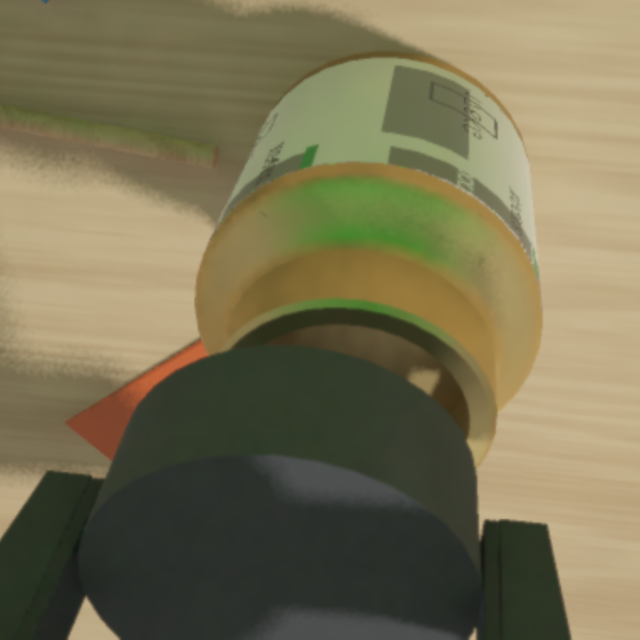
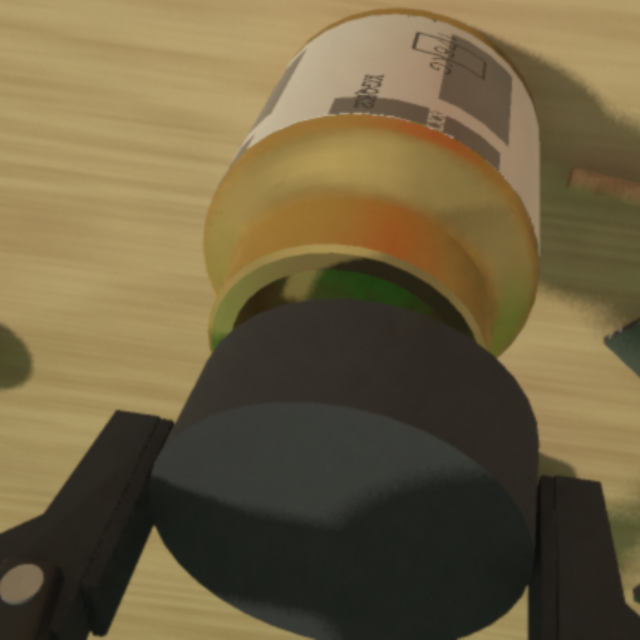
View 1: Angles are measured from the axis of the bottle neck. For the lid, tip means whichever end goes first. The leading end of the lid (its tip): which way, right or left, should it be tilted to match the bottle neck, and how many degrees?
Right, 2°
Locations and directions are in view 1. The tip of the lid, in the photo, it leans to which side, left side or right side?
left
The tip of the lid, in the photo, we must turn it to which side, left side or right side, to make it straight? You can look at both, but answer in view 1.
right
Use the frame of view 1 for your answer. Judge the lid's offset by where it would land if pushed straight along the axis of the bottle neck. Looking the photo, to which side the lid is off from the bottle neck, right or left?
Left
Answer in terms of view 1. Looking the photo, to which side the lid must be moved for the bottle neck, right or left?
Right
